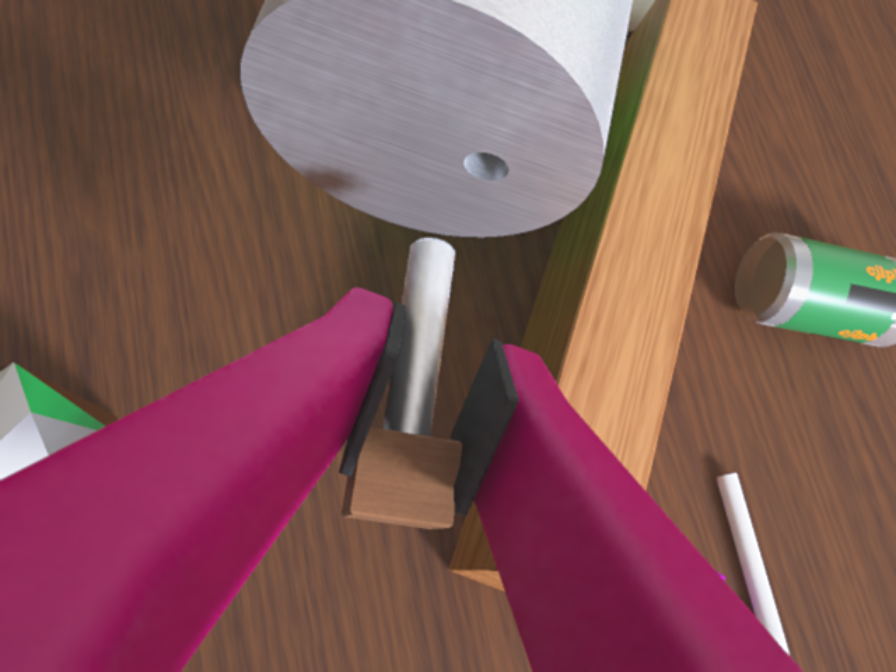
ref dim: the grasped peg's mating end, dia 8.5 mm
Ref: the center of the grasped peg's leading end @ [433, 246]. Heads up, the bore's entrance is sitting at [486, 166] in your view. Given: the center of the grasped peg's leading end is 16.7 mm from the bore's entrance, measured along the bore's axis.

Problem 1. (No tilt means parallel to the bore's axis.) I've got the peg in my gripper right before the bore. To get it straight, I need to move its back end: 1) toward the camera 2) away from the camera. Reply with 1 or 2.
1

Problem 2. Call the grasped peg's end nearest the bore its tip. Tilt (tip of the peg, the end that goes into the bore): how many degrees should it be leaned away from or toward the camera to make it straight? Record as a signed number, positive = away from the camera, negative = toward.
3°

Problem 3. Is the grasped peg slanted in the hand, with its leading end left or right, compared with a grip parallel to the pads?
Left

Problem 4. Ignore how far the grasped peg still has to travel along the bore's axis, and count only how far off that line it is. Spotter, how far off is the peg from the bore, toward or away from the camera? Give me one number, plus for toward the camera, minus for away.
-5.1 mm

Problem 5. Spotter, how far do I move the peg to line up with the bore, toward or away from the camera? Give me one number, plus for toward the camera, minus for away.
+5.1 mm

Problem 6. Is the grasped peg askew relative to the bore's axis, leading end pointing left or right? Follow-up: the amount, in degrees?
Left, 7°
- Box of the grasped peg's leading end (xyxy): [415, 238, 450, 253]
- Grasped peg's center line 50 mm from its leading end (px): [394, 515]
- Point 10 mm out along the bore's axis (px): [475, 210]
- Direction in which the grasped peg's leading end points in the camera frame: [0.13, -0.94, 0.30]
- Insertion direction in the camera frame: [0.23, -0.90, 0.36]
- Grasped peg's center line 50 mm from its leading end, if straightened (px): [360, 508]
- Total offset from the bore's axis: 7.8 mm
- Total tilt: 7°
